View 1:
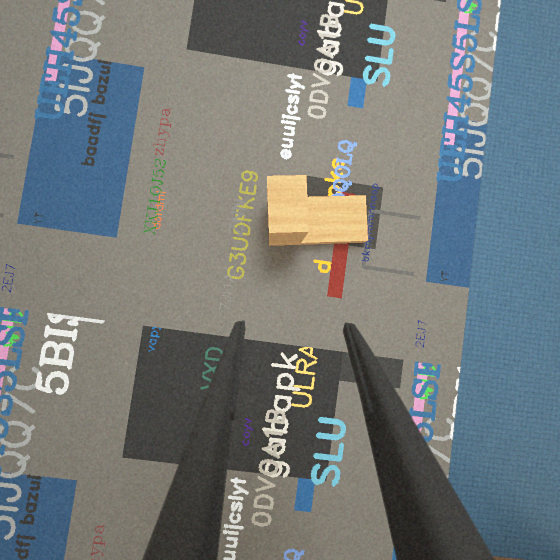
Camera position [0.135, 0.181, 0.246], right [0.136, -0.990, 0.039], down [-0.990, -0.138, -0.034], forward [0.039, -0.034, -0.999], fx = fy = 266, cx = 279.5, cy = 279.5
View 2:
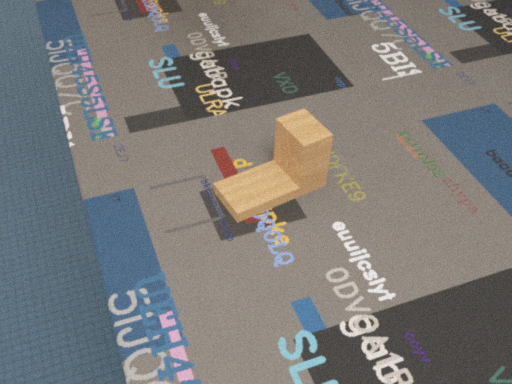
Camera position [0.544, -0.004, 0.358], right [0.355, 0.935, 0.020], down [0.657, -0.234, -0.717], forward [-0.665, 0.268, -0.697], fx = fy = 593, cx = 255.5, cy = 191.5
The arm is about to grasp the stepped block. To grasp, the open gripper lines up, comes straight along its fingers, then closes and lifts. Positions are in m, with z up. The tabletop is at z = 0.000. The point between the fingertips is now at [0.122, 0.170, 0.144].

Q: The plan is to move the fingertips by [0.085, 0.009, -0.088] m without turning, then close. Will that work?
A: Yes

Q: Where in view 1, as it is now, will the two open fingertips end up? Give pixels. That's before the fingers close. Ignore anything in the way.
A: [259, 189] and [312, 191]
